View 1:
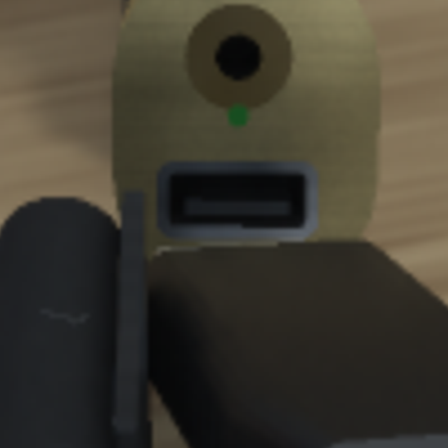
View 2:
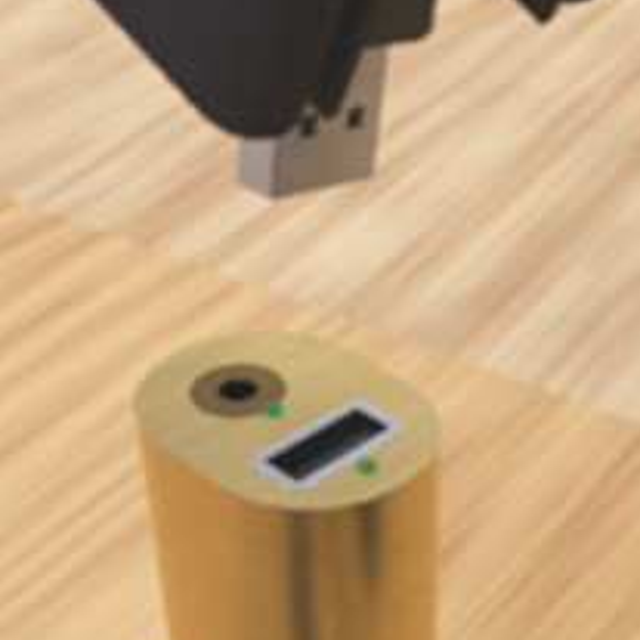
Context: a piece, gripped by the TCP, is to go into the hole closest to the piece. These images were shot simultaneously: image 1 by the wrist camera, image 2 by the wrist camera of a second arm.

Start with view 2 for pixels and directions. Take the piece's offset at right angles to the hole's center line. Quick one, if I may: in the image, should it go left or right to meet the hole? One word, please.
right

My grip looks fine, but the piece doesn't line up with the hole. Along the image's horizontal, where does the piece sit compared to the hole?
To the left of it.

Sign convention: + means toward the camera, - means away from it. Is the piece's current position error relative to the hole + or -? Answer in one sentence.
The error is +.

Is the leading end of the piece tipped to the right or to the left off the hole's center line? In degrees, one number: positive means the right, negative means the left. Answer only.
-8

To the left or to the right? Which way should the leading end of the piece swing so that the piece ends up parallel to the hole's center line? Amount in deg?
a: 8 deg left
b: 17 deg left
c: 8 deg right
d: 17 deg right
c

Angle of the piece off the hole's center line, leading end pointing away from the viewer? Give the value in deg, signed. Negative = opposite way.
-7

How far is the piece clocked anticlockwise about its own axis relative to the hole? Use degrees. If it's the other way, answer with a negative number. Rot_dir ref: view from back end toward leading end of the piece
1
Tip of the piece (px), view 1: (230, 271)
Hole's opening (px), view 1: (237, 200)
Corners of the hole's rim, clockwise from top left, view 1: (168, 172), (306, 173), (305, 227), (168, 226)
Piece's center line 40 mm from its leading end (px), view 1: (367, 431)
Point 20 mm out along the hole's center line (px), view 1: (242, 249)
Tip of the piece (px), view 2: (306, 182)
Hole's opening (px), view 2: (328, 444)
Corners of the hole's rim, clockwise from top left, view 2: (261, 461), (356, 407), (392, 427), (297, 484)
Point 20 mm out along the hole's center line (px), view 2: (319, 256)
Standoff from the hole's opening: 27 mm
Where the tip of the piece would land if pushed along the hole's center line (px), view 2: (319, 449)
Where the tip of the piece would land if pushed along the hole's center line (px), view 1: (225, 199)
